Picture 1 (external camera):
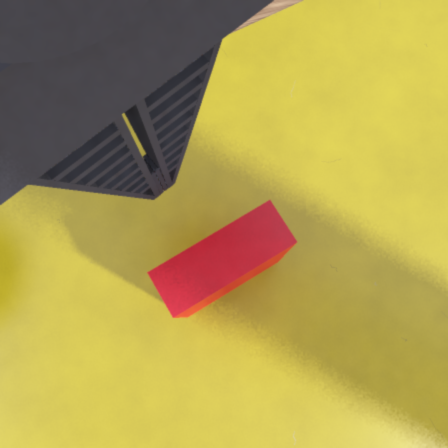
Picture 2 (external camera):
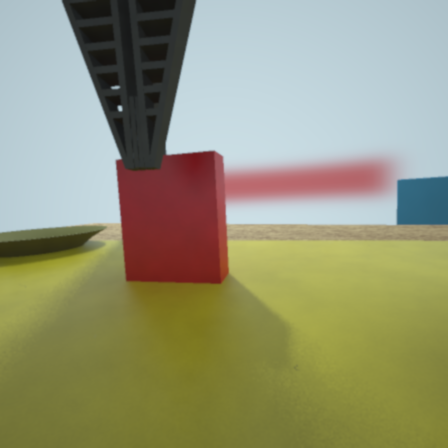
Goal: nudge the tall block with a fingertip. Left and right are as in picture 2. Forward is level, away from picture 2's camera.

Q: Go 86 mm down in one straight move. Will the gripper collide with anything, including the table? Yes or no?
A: Yes
